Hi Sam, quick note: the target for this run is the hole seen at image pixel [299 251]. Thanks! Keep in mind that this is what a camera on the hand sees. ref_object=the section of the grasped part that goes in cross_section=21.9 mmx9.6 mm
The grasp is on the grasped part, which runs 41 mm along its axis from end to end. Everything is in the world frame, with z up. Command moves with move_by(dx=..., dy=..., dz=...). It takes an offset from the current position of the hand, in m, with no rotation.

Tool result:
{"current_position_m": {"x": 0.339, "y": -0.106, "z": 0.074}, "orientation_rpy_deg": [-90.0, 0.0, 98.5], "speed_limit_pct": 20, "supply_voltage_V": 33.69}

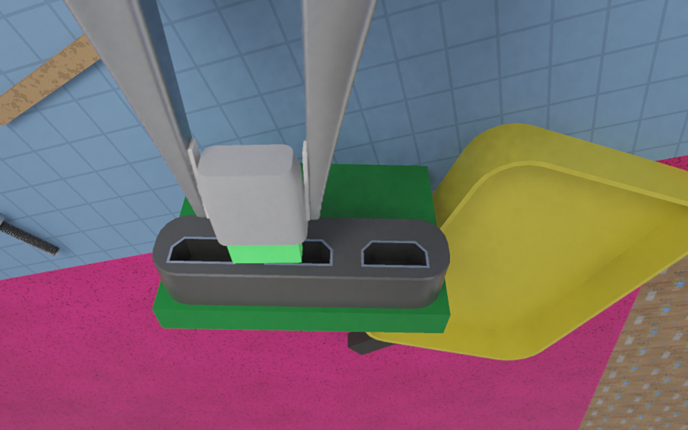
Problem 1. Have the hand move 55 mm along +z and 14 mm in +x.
move_by(dx=0.014, dy=0.000, dz=0.055)
